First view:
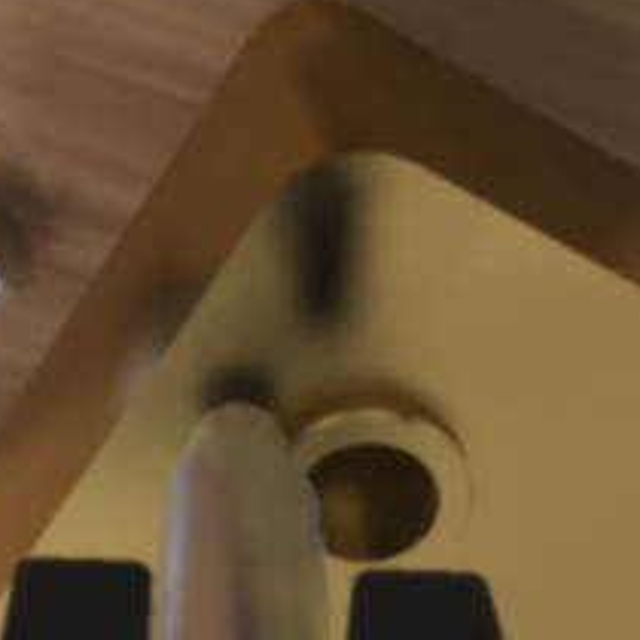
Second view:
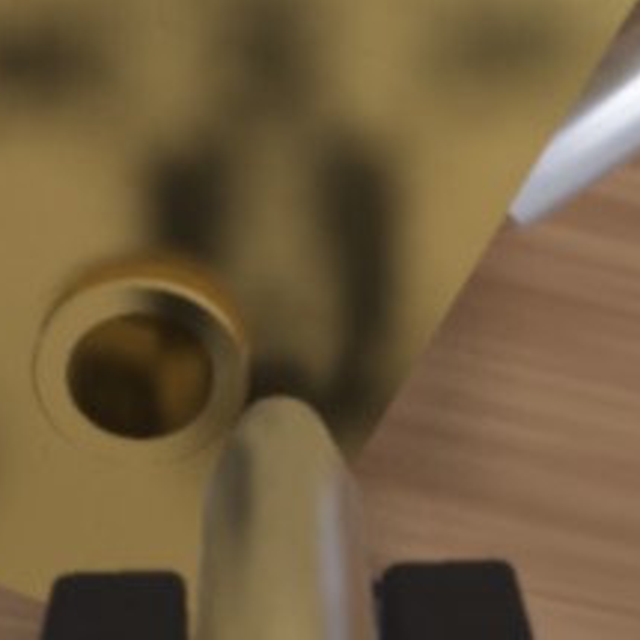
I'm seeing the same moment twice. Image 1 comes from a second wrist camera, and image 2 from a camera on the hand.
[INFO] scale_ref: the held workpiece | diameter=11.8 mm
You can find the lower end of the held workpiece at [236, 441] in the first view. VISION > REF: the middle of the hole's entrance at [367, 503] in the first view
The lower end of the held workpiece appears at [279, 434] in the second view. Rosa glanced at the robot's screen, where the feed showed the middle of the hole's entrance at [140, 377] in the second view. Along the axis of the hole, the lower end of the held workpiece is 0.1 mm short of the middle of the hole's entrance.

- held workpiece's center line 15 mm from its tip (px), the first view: [241, 613]
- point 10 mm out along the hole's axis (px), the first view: [387, 616]
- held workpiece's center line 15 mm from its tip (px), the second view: [284, 601]
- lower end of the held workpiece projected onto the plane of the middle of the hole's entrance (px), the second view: [279, 433]
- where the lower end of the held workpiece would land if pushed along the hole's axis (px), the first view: [236, 439]

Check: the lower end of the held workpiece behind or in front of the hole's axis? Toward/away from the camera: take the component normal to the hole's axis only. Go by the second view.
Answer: behind

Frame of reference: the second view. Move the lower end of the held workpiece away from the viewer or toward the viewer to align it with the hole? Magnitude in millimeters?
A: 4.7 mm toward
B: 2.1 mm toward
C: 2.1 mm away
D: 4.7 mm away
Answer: A

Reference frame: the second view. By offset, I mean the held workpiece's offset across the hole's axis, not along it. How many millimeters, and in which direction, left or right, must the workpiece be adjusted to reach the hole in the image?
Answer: 11.6 mm, left

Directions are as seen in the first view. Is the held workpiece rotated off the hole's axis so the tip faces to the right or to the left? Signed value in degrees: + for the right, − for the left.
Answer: 0.0
